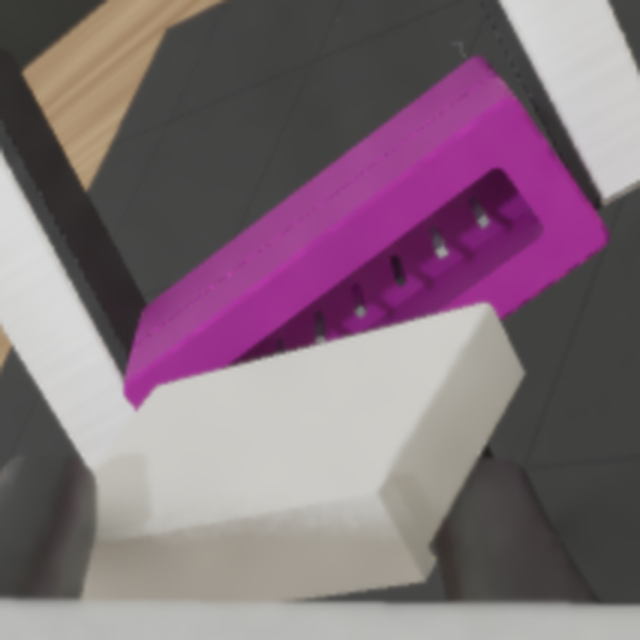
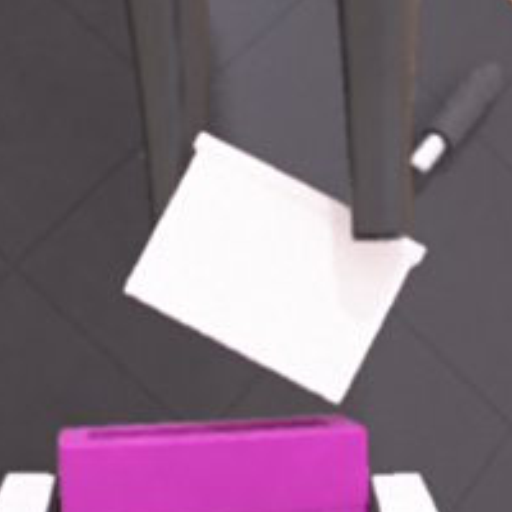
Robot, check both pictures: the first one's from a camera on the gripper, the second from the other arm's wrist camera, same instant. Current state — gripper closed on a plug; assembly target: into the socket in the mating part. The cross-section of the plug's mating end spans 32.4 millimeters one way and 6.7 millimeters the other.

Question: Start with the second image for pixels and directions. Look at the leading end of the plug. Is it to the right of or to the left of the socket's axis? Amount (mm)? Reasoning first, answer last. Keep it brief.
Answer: Leading end at [231, 347], socket at [208, 429]
Gap along the axis ≈ 11.1 mm
Pushed straight in, it lands at [234, 428]
Its miss has a component of 25.9 px to the right
Scale that way ≈ 7.32 px/mm
Offset = 25.9 / 7.32 = 3.5 mm
Answer: right, 3.5 mm
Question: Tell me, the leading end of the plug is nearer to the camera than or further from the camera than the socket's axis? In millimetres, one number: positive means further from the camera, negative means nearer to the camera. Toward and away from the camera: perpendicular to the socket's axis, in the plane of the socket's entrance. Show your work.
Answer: The second image: leading end at [231, 347], socket at [208, 429]
The first image: leading end at [329, 381], socket at [361, 316]
Let g be the gap along the axis, d the offset away from the second image's camera, and s the offset to the right in the second image
s ≈ 3.5 mm
In the second image it looks 11.0 mm out along the axis: 0.99 g + 0.15 d = 11.0
In the first image it looks 4.5 mm out along the axis: 0.28 g + 0.9 d + 0.34 s = 4.5
Solving: g = 11.1 mm, d = 0.2 mm
Answer: 0.2
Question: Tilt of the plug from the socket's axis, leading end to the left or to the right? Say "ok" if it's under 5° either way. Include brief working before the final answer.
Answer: Leading end at [231, 347]
20 mm back along its center line: [299, 217]
If it were straight, that would be at [226, 200]
The difference has a component of 73.4 px to the right
At about 7.34 px/mm, that's 73.4 / 7.34 = 10.0 mm
Its back end leans asin(10.0 / 20) = 30° that way, so its leading end points to the left
Answer: left
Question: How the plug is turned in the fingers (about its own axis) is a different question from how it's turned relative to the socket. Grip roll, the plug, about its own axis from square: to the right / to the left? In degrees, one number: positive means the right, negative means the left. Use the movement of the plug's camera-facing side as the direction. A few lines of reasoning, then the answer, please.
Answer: Across its leading end, its midline runs from [126, 292] to [336, 403]
Square in the fingers, that would run from [148, 303] to [325, 397]
So it's rolled about 31° to the right
Answer: 31
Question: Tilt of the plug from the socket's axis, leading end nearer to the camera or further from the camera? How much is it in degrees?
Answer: nearer, 3°
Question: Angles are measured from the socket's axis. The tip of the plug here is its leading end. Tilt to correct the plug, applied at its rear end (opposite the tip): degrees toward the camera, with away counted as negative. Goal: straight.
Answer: 3°
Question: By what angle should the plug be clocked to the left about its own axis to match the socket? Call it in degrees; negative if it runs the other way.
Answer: -11
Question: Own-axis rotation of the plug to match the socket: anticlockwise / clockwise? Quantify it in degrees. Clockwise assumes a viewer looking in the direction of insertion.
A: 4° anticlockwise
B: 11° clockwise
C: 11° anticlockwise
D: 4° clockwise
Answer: C
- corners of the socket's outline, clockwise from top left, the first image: [182, 398], [499, 163], [548, 232], [233, 460]
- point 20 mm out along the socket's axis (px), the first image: [373, 393]
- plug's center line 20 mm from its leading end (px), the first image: [220, 537]
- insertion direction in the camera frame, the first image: [0.00, -0.41, 0.91]
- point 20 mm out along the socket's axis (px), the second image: [202, 282]
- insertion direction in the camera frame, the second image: [0.04, 1.00, 0.03]
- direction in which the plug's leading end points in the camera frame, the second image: [-0.47, 0.88, -0.03]
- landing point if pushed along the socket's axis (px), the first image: [326, 339]
